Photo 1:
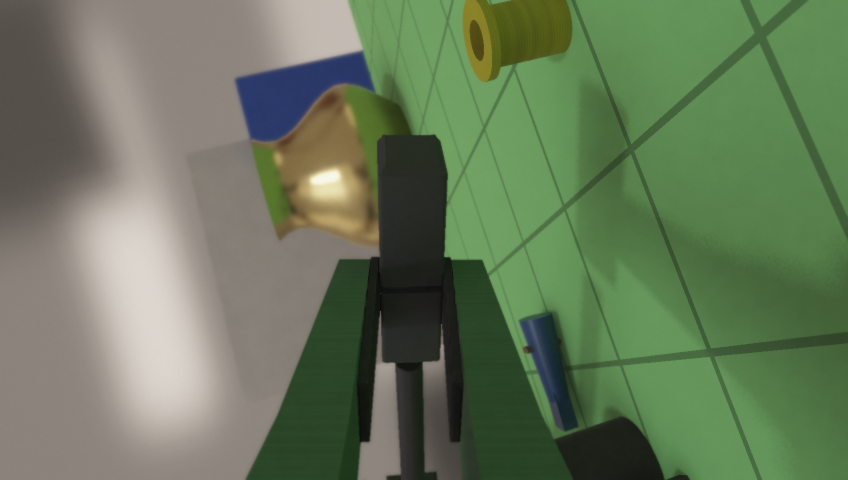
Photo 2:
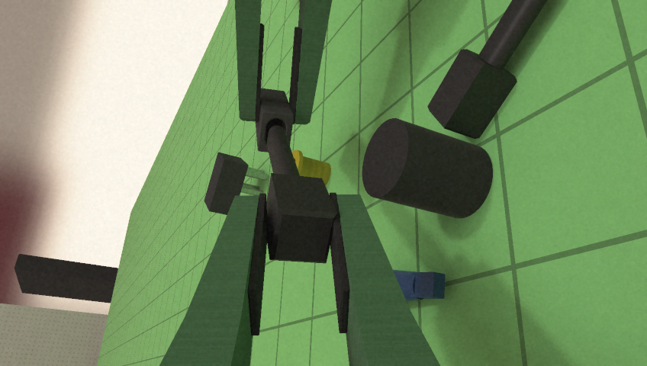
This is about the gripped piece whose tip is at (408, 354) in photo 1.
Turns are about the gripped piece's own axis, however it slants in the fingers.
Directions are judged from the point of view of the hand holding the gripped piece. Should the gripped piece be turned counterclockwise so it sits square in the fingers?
Yes
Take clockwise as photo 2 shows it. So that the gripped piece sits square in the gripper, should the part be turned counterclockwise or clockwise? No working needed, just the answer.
Counterclockwise
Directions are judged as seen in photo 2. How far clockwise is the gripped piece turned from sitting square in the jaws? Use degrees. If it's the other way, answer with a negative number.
10
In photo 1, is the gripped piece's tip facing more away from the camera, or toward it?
Toward
